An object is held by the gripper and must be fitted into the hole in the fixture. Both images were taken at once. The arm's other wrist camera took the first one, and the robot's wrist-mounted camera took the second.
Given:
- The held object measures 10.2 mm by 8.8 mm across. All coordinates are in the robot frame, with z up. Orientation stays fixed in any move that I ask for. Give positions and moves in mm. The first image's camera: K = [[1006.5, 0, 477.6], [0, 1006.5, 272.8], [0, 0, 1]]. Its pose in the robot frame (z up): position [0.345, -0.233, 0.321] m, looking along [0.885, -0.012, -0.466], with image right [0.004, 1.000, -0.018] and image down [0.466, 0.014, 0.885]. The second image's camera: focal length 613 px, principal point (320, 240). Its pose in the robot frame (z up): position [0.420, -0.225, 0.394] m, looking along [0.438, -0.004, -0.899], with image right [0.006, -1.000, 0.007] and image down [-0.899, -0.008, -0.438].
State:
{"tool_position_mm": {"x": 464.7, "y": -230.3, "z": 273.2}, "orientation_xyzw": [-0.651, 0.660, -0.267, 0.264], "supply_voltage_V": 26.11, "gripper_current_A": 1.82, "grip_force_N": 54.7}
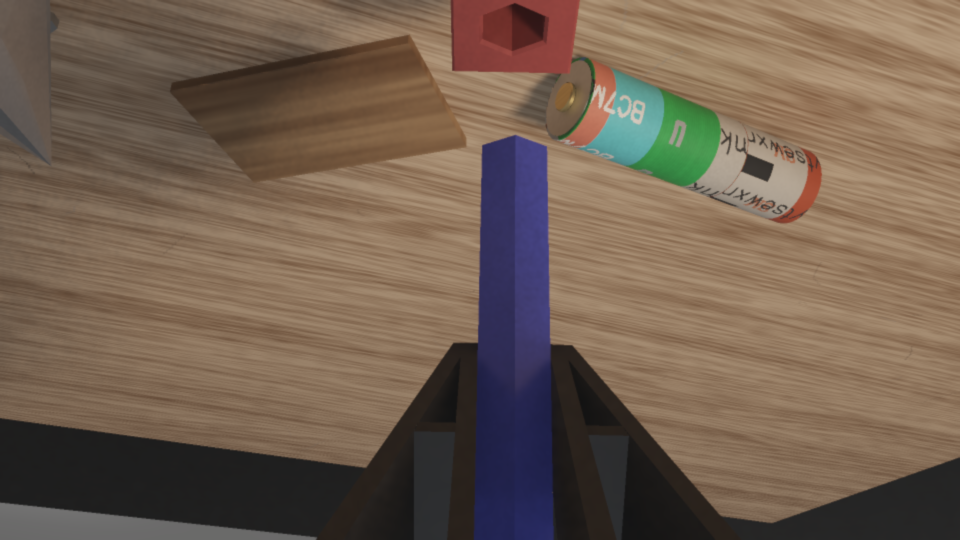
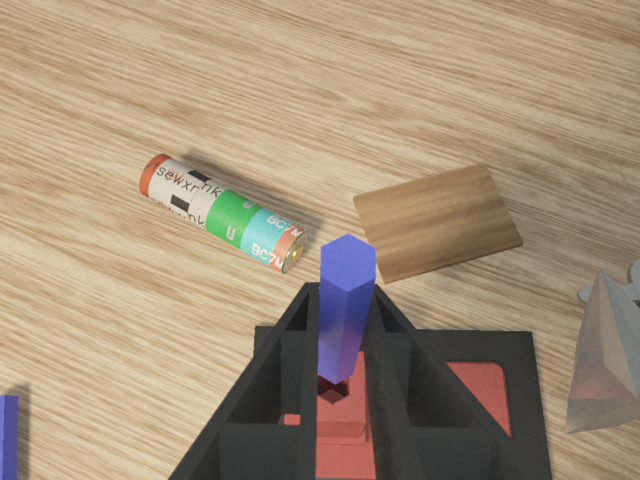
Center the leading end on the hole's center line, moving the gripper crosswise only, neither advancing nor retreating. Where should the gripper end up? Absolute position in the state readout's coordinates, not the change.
{"x": 464.6, "y": -230.4, "z": 273.2}

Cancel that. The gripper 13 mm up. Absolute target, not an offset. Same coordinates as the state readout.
{"x": 464.7, "y": -230.3, "z": 286.2}
